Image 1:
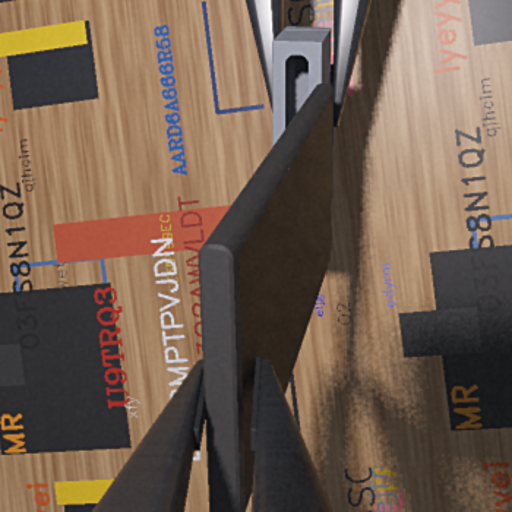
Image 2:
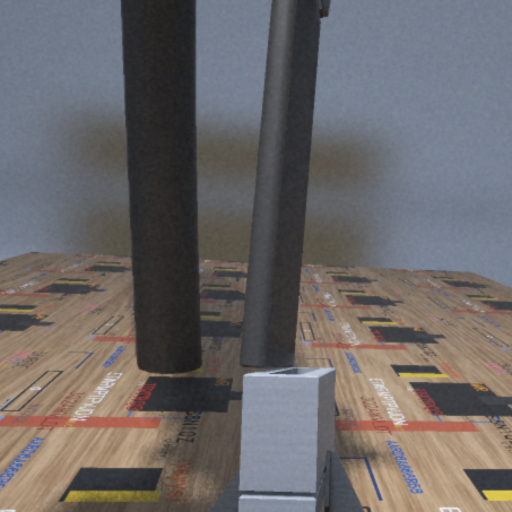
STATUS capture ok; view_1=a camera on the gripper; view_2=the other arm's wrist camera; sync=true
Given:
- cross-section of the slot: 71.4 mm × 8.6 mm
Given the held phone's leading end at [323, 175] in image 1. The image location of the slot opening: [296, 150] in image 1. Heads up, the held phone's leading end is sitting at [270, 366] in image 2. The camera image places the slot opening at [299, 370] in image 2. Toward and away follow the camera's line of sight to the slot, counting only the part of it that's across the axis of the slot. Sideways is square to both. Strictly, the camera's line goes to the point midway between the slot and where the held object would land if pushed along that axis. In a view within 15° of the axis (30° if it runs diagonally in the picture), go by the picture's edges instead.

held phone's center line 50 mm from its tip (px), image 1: [298, 229]
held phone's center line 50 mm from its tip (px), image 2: [283, 213]
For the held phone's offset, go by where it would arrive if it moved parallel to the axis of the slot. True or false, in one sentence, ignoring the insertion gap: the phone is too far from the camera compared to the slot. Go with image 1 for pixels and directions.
True, it is too far from the camera.
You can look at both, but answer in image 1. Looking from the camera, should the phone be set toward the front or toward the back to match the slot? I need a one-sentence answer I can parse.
It should be set toward the front.
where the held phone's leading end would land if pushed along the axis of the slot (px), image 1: [323, 174]
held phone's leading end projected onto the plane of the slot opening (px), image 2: [270, 369]
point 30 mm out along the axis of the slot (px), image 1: [284, 177]
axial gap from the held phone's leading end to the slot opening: 0.7 mm
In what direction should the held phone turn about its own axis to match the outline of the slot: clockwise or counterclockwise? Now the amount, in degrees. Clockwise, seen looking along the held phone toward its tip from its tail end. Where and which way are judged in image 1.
0 deg
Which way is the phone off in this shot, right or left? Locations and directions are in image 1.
It's off to the right.
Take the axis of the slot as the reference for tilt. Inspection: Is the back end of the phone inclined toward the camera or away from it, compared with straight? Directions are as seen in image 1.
The back end is inclined 2° away from the camera.
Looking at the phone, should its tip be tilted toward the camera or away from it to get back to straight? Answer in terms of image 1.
away
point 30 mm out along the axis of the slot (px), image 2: [302, 272]
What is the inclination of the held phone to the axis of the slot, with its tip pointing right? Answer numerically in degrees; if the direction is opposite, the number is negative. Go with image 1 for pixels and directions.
2
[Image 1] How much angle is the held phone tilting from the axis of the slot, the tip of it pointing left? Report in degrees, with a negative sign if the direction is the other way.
-2
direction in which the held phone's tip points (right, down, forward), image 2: [-0.07, 0.99, -0.13]
